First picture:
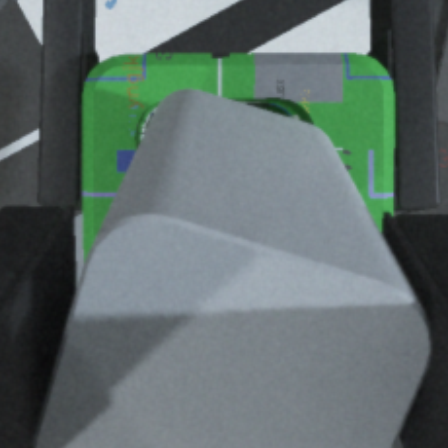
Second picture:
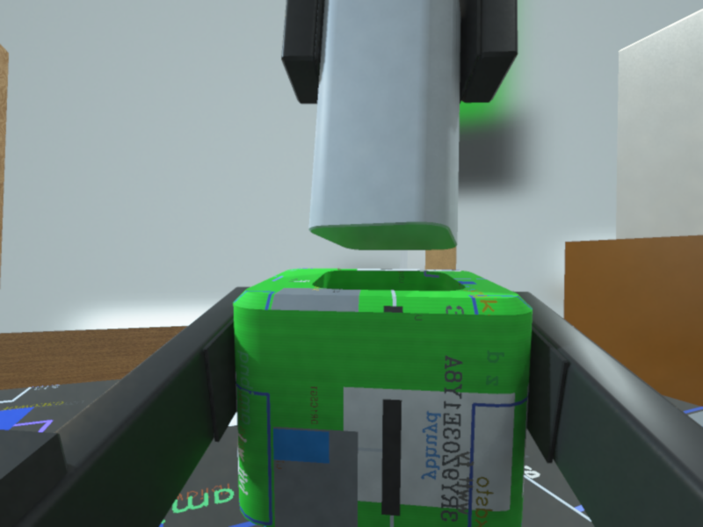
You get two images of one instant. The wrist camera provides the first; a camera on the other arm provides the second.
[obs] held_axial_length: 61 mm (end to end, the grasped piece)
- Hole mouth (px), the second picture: x=385, y=278

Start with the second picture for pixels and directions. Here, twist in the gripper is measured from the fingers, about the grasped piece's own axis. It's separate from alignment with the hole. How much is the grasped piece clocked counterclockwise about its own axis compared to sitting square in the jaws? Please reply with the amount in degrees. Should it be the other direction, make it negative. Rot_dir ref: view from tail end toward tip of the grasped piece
-17

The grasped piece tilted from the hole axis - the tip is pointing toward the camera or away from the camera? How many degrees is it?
13° toward

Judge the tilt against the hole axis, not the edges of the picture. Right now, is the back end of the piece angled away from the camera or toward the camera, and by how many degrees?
Away from the camera, 13 degrees
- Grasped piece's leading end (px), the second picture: x=386, y=240
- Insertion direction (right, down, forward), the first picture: [0.06, -0.02, 1.00]
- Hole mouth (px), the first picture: x=224, y=188

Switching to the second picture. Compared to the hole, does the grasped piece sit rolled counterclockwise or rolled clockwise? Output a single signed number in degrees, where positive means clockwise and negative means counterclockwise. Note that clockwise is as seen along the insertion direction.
17
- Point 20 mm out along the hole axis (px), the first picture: x=229, y=199
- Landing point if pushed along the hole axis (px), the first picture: x=224, y=187
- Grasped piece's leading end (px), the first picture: x=225, y=192
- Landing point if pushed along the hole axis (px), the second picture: x=386, y=278
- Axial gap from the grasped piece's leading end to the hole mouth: 8.9 mm

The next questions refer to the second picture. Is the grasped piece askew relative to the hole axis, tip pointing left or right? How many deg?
2° left

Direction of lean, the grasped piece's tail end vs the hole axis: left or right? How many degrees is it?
2° right
